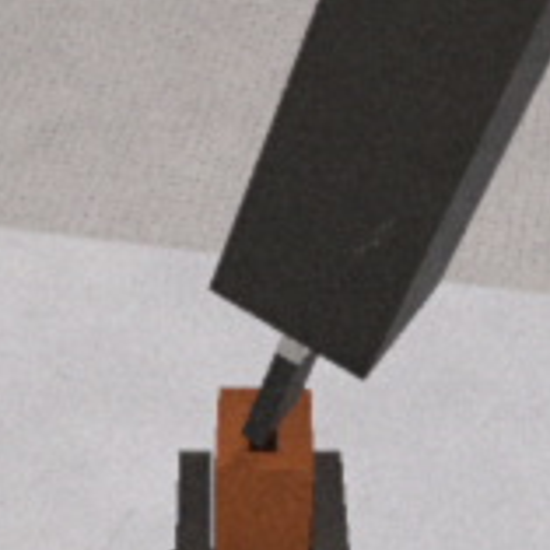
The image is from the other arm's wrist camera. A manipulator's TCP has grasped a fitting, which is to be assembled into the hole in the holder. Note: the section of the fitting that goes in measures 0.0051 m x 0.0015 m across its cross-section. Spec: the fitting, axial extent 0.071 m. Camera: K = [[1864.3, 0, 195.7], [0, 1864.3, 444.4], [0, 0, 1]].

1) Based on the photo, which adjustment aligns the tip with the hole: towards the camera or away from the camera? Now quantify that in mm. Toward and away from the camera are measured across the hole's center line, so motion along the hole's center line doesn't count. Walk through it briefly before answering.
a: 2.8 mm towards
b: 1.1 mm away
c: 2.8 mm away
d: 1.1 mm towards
Tip at (268, 420), hole at (264, 426)
Gap along the axis ≈ 2.3 mm
Pushed straight in, it lands at (266, 450)
Its miss has a component of 24.0 px towards the camera
Scale that way ≈ 8.57 px/mm
Offset = 24.0 / 8.57 = 2.8 mm
=> c

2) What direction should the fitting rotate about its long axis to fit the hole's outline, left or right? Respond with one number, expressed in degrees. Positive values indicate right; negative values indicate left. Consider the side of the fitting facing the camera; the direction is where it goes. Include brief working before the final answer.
Across its tip, its midline runs from (257, 413) to (278, 426)
Matched to the hole, that would run from (256, 417) to (279, 423)
So it's rolled about 25° left
=> 25

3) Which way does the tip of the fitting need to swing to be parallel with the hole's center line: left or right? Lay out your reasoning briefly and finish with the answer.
Tip at (268, 420)
20 mm back along its center line: (376, 173)
If it were straight, that would be at (278, 119)
The difference has a component of 98.6 px right
At about 18.1 px/mm, that's 98.6 / 18.1 = 5.4 mm
Its back end leans asin(5.4 / 20) = 16° that way, so its tip points left
=> right

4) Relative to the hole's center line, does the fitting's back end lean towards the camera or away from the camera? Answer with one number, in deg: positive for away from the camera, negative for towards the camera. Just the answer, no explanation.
-13

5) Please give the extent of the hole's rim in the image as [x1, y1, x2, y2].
[248, 403, 280, 450]

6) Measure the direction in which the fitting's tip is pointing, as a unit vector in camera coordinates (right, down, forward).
[-0.27, 0.66, 0.70]

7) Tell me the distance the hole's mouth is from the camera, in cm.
11.9 cm
